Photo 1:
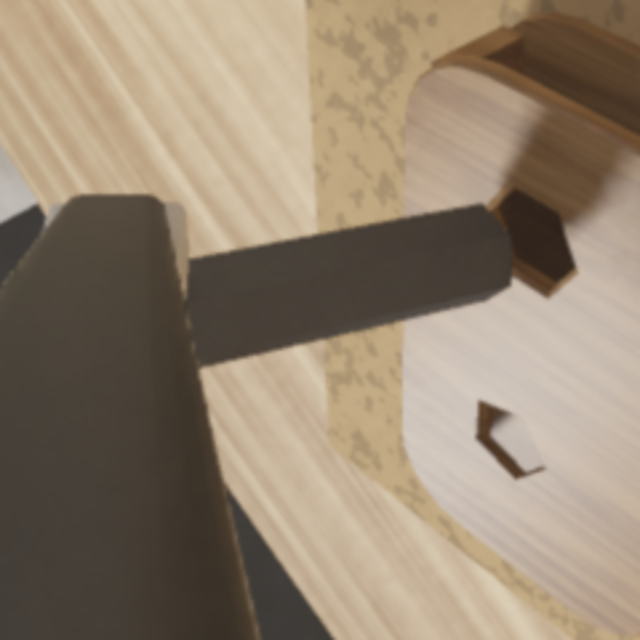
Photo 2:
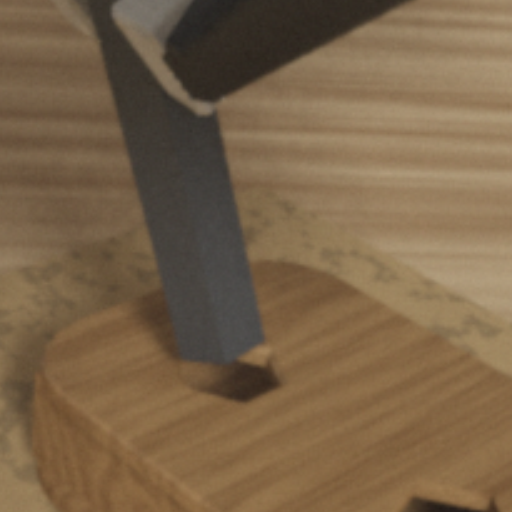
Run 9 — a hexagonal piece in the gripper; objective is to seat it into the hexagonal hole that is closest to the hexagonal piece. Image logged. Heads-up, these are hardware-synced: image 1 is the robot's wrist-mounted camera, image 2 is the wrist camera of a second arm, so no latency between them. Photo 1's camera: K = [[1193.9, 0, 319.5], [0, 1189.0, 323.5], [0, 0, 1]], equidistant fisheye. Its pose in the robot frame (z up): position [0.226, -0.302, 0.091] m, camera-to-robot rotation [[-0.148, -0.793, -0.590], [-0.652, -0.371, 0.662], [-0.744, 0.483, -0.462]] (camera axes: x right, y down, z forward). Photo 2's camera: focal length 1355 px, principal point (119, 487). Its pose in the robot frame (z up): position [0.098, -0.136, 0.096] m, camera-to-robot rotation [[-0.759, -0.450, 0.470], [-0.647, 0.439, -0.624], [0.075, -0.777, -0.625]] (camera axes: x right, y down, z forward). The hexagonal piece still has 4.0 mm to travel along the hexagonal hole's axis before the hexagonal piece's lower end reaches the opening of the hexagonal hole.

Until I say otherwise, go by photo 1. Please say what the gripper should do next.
Tilt the hexagonal piece's rear end 18° toward the bottom of the picture, pivoting on its tip. Twist it 7° anticlockwise, as seen from its rear end. Shift the hexagonal piece 1 mm toward the bottom of the picture and 1 mm toward the viewer. Then guide it straight in.
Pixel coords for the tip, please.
(487, 251)
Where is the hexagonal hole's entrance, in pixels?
(528, 242)
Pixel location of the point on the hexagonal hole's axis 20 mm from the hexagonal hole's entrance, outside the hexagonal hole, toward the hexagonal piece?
(380, 342)
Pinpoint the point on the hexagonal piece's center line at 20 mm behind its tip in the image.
(302, 291)
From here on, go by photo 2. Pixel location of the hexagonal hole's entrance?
(229, 367)
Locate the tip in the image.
(221, 340)
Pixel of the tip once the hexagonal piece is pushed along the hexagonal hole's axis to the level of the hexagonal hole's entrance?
(217, 372)
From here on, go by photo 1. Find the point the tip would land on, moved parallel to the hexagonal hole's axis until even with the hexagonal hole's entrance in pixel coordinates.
(515, 233)
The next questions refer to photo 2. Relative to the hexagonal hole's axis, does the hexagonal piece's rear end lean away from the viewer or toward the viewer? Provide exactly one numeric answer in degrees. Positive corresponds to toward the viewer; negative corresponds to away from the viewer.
+4
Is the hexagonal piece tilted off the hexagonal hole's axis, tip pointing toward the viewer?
No
